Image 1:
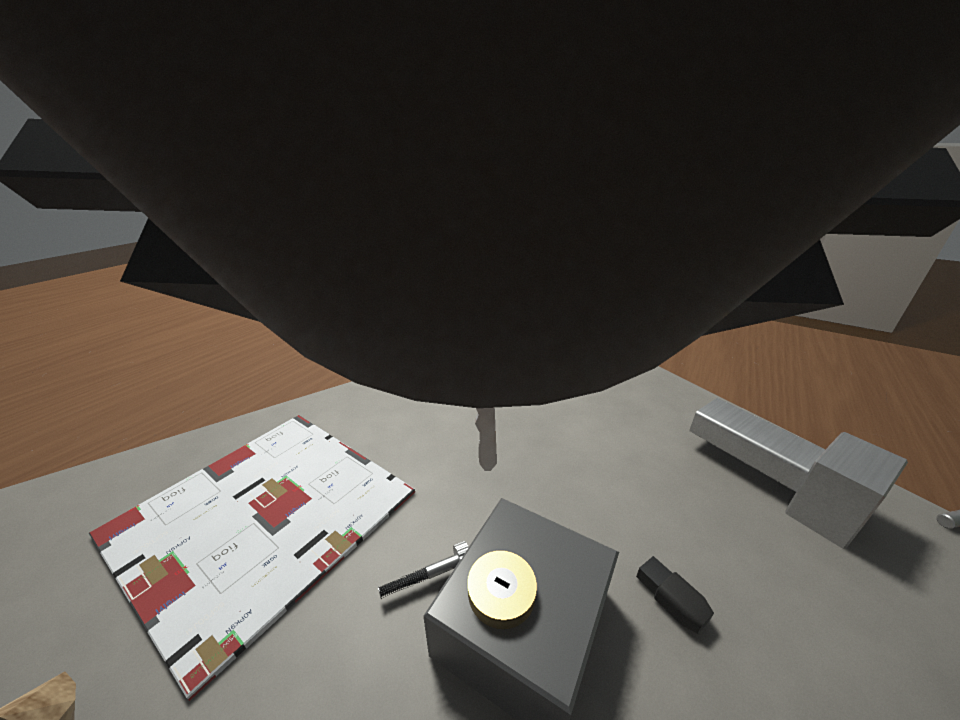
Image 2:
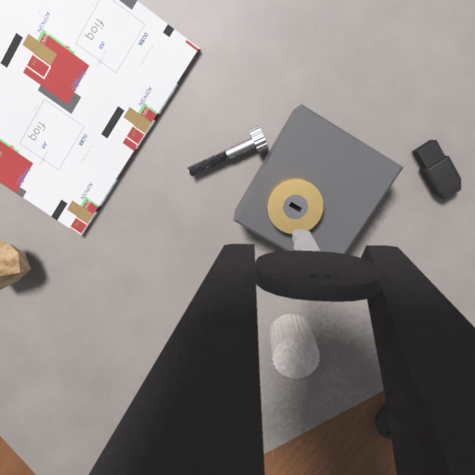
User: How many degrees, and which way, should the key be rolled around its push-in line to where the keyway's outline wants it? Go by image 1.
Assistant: 29° clockwise.

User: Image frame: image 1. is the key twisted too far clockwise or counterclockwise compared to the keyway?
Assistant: counterclockwise

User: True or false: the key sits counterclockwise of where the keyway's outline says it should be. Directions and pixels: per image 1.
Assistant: True.

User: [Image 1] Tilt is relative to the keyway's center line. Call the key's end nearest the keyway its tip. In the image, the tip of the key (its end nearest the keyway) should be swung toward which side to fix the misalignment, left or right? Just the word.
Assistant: left

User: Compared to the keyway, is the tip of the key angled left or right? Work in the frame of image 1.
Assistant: Right.

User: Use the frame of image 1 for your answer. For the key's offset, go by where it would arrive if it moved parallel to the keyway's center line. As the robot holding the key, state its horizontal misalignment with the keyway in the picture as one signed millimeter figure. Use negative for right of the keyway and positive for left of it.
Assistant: +6.4 mm

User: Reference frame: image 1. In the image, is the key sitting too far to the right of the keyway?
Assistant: No

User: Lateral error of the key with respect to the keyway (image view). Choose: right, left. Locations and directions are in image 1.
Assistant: Left

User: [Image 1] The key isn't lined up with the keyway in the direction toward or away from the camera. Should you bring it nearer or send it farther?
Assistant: Nearer
